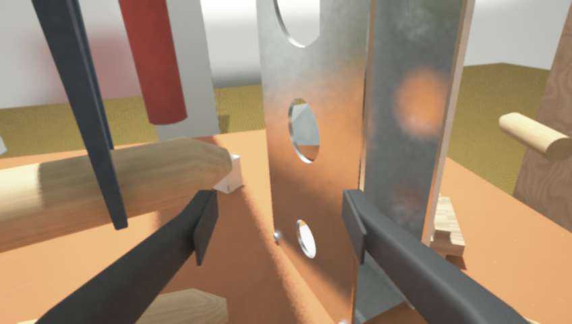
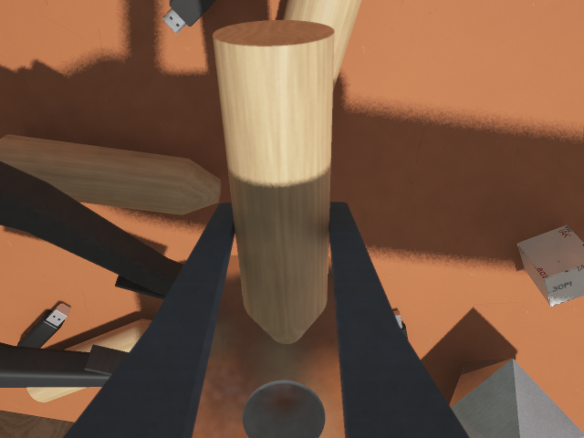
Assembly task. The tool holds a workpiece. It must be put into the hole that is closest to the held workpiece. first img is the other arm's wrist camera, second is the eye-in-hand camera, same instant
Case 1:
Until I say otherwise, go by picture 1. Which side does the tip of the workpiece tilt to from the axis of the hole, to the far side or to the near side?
Far side
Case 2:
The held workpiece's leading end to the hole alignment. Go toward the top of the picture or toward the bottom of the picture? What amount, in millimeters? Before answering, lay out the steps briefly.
Tip at [227, 160], hole at [302, 131]
Gap along the axis ≈ 39.3 mm
Pushed straight in, it lands at [302, 142]
Its miss has a component of 11.2 px toward the bottom of the picture
Scale that way ≈ 1.98 px/mm
Offset = 11.2 / 1.98 = 5.7 mm
So: Up, 5.7 mm
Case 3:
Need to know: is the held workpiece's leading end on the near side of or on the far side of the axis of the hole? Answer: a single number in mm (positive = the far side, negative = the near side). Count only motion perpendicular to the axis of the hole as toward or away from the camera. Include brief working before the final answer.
Picture 1: tip at [227, 160], hole at [302, 131]
Picture 2: tip at [286, 331], hole at [283, 414]
Let g be the gap along the axis, d the offset away from picture 1's camera, and s the offset downward in picture 1
s ≈ 5.6 mm
In picture 1 it looks 36.4 mm out along the axis: 0.89 g + 0.45 d - 0.01 s = 36.4
In picture 2 it looks 0.4 mm across the axis (right is positive): 0.91 d - 0.41 s = 0.4
Solving: g = 39.5 mm, d = 3.0 mm
So: 3.0
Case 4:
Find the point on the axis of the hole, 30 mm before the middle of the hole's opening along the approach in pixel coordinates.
[245, 143]
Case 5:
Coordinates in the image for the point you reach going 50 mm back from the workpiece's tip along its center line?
[107, 187]
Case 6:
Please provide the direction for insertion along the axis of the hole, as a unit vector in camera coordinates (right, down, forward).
[0.90, -0.23, 0.36]
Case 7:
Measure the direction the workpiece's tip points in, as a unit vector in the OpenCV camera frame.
[0.88, -0.22, 0.42]
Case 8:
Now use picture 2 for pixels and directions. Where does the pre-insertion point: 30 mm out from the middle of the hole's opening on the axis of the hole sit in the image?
[285, 363]
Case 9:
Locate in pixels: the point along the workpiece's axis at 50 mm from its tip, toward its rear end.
[281, 215]
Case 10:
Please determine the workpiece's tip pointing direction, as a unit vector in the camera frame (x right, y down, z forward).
[0.02, 0.83, 0.56]
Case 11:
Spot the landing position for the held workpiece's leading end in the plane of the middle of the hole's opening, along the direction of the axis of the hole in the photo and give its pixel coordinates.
[285, 400]
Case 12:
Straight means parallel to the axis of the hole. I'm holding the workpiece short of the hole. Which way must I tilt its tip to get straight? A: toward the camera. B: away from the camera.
A
